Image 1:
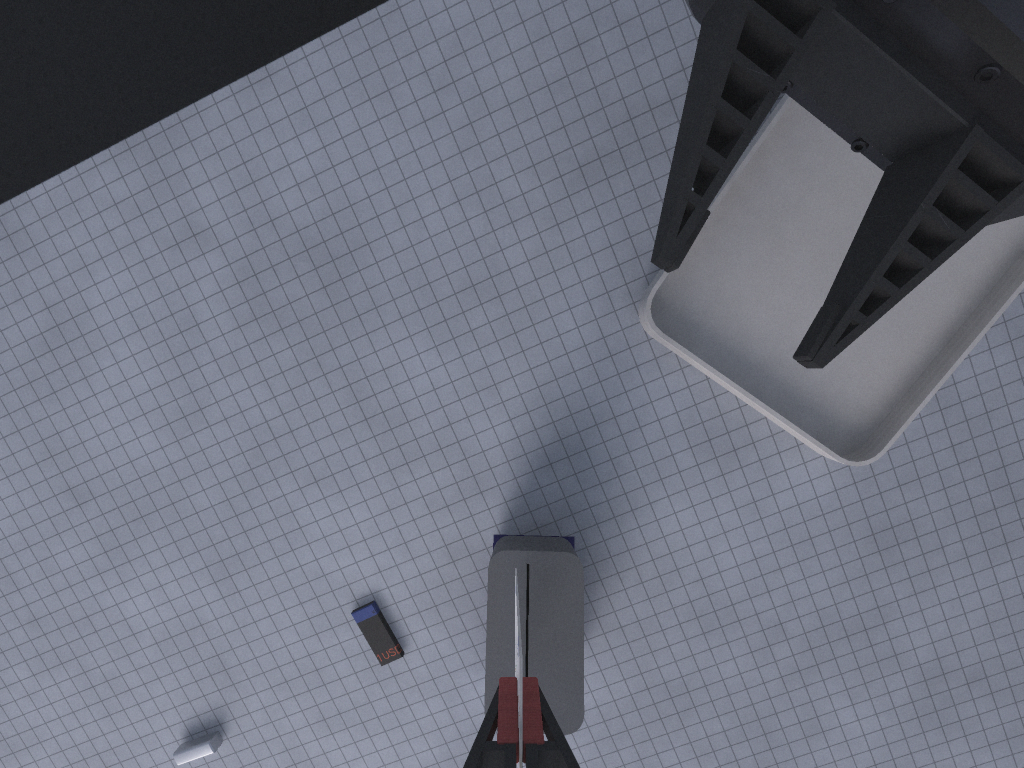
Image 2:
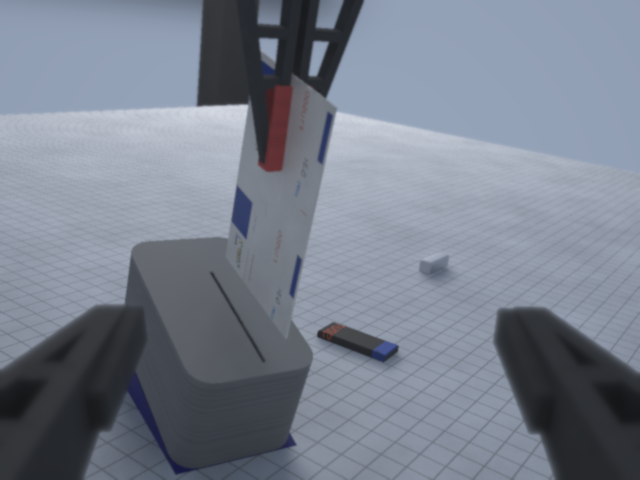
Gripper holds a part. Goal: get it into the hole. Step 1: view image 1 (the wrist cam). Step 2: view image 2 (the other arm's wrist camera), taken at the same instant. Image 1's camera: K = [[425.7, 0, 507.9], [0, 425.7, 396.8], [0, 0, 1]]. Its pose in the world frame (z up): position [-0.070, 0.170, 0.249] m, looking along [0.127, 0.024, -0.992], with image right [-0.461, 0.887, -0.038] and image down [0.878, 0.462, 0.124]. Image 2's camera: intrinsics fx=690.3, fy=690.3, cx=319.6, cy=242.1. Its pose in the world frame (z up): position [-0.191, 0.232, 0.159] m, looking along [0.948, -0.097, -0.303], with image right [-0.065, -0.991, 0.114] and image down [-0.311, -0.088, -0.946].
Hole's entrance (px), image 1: (527, 619)
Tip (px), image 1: (515, 625)
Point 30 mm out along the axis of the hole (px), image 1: (528, 645)
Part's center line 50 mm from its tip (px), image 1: (518, 684)
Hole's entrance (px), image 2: (235, 313)
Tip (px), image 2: (254, 295)
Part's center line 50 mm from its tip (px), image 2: (275, 176)
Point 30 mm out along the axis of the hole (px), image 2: (251, 248)
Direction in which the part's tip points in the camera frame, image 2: [-0.19, 0.85, 0.49]
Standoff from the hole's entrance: 8.4 mm
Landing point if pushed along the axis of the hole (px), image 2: (249, 312)
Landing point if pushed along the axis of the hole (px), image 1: (516, 618)
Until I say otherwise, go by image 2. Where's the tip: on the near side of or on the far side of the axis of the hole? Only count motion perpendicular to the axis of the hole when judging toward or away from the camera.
Far side
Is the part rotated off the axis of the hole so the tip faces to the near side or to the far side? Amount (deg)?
Near side, 1°
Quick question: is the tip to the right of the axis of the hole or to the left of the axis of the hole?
Right
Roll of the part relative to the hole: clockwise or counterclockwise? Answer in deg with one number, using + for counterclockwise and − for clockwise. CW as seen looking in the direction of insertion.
1
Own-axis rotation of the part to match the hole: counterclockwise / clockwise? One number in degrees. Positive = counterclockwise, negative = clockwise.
-1
